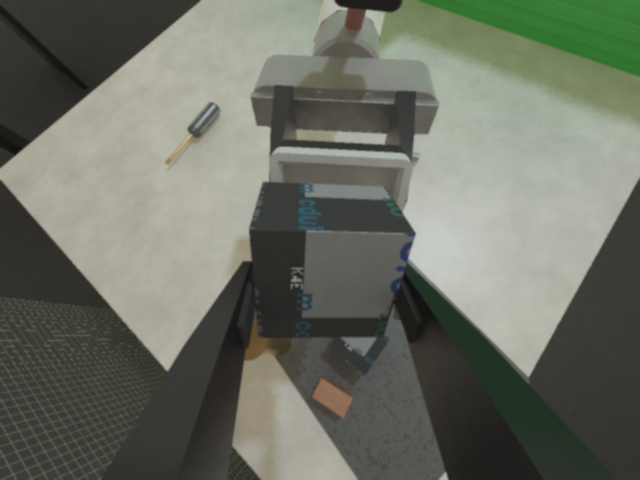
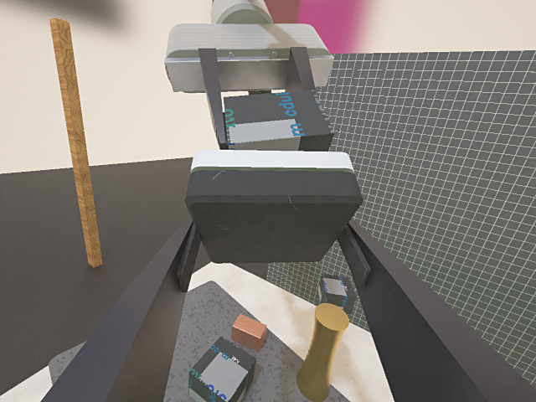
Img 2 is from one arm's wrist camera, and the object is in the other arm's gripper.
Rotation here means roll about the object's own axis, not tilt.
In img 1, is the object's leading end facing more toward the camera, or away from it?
away
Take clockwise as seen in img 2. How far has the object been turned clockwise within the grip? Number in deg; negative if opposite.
-2.3
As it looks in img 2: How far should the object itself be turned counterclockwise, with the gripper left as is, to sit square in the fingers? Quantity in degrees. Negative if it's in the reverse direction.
-2.3
